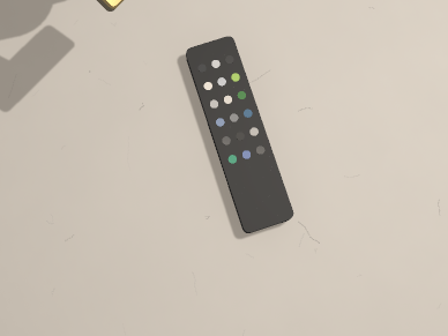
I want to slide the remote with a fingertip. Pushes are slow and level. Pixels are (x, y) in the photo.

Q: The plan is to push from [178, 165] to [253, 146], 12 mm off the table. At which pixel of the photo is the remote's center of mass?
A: [238, 133]

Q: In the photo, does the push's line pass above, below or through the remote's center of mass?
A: Below it

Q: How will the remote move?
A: It slides, and turns counterclockwise by about 30° (seen from above).
